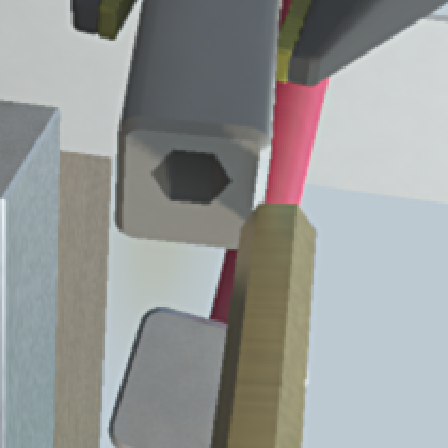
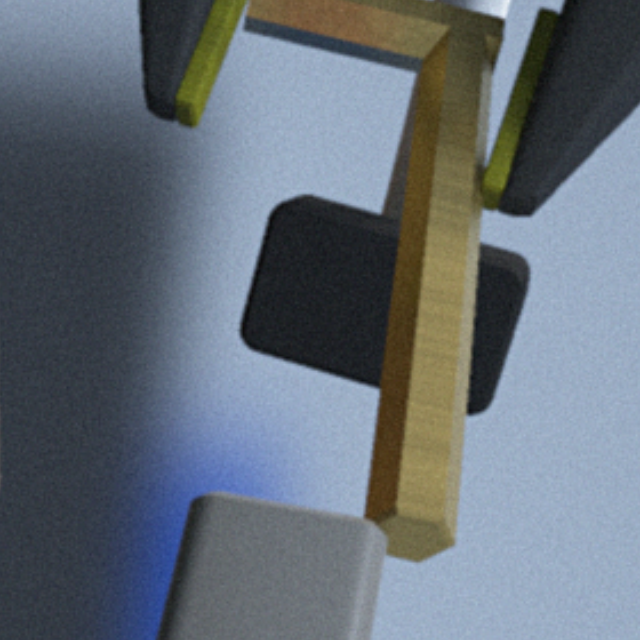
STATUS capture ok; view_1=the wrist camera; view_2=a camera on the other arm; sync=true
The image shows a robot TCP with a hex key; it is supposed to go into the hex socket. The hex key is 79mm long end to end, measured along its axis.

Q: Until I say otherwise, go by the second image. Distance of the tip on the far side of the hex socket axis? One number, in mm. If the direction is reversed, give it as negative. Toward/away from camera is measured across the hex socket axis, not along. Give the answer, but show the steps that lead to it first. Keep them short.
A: The second image: tip at [408, 539], hex socket at [286, 563]
The first image: tip at [278, 226], hex socket at [191, 177]
Let g be the gap along the axis, d the offset away from the second image's camera, and s the offset to the right in the second image
s ≈ 10.6 mm
In the second image it looks 4.5 mm out along the axis: 0.89 g - 0.46 d + 0.02 s = 4.5
In the first image it looks 4.4 mm out along the axis: 0.69 g - 0.72 d - 0.02 s = 4.4
Solving: g = 3.0 mm, d = -3.5 mm
Answer: -3.5
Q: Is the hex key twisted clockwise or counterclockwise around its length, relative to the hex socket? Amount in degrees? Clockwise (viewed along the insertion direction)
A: 8 deg counterclockwise
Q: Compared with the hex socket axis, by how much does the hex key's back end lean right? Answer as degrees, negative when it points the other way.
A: -2
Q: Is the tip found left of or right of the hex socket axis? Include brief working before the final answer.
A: Tip at [408, 539], hex socket at [286, 563]
Gap along the axis ≈ 3.0 mm
Pushed straight in, it lands at [403, 568]
Its miss has a component of 116.5 px right
Scale that way ≈ 11.02 px/mm
Offset = 116.5 / 11.02 = 10.6 mm
Answer: Right
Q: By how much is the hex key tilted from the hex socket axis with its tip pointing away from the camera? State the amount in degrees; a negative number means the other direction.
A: -7
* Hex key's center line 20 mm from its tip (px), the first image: [266, 345]
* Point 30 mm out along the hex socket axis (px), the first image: [166, 384]
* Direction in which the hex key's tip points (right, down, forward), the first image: [0.16, -0.58, 0.80]
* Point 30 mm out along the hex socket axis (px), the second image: [339, 309]
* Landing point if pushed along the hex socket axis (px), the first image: [279, 208]
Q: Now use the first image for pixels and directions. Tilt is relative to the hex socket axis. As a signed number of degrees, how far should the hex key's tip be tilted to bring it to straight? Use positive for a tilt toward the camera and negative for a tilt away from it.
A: +8°
